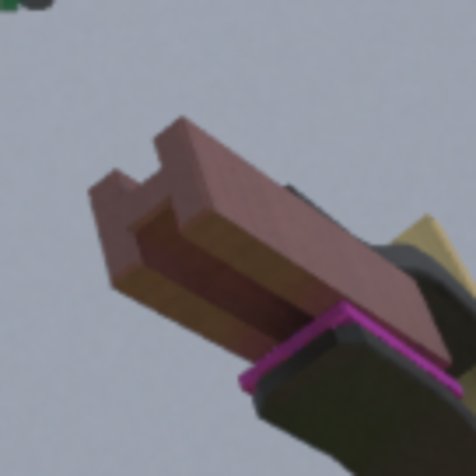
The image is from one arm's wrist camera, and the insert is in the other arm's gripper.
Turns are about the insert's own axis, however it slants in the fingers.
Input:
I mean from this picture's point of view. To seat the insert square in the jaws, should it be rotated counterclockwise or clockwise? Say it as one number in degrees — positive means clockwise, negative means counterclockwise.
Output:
-3
